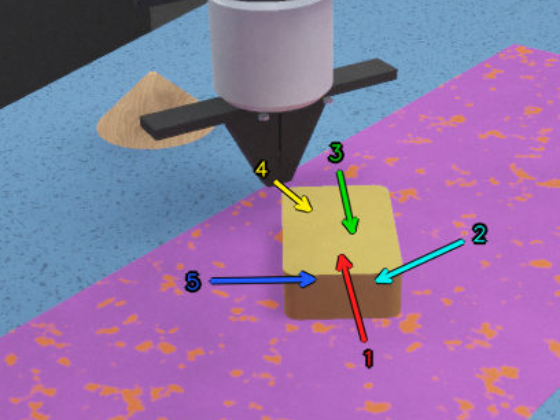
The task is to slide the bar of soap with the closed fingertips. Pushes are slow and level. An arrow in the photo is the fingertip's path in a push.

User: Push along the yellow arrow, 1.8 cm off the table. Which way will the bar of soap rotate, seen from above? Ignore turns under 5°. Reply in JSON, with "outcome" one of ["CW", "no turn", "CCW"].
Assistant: {"outcome": "no turn"}
